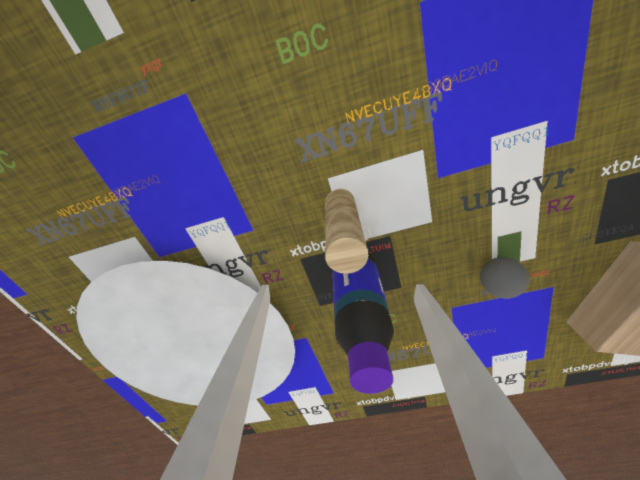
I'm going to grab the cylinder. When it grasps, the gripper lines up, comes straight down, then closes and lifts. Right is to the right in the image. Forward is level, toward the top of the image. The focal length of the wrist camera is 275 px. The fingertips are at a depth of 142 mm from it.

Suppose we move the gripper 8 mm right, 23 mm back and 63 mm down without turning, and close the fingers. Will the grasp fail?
Yes.
